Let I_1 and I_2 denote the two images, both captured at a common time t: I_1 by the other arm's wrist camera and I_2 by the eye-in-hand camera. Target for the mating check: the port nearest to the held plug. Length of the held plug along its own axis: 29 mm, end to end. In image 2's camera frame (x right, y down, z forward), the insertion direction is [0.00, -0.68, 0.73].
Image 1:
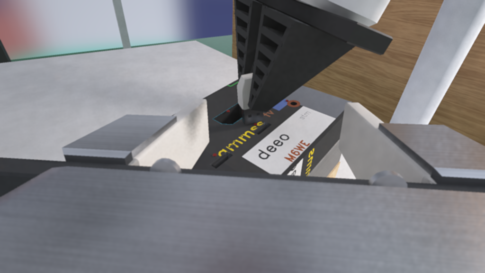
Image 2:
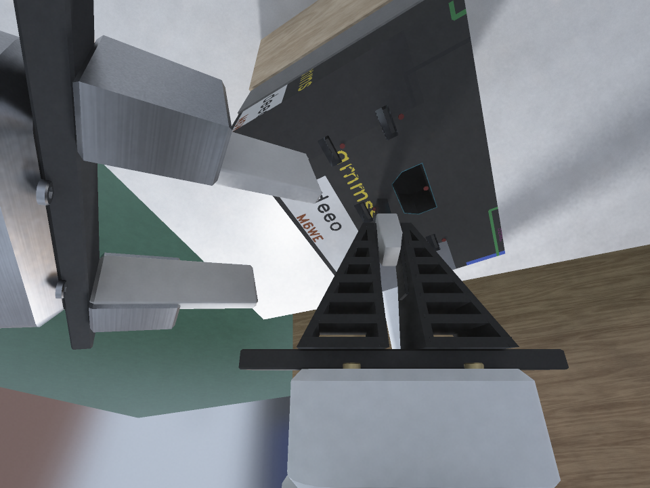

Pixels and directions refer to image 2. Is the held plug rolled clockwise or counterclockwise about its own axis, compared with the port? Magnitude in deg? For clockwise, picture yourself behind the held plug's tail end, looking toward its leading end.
Clockwise, 28°

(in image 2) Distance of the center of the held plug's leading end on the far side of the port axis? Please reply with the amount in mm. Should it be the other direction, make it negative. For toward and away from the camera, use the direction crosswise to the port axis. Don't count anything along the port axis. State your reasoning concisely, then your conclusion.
Image 2: leading end at (380, 209), port at (364, 213)
Image 1: leading end at (252, 120), port at (262, 128)
Let g be the gap along the axis, d the offset away from image 2's camera, and s the offset to the right in image 2
s ≈ 7.3 mm
In image 2 it looks -0.4 mm out along the axis: 0.61 g + 0.79 d - 0.04 s = -0.4
In image 1 it looks -5.7 mm across the axis (right is positive): 0.78 d - 0.62 s = -5.7
Solving: g = 1.8 mm, d = -1.5 mm
Answer: -1.5
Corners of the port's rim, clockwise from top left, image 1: (252, 131), (265, 121), (271, 124), (258, 134)
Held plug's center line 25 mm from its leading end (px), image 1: (251, 83)
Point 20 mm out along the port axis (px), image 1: (262, 98)
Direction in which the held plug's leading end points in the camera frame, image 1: [0.05, 0.76, 0.64]
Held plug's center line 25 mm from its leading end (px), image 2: (389, 248)
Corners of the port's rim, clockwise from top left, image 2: (353, 205), (363, 201), (373, 220), (364, 224)
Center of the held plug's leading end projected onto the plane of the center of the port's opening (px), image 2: (379, 207)
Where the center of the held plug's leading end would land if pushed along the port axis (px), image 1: (252, 123)
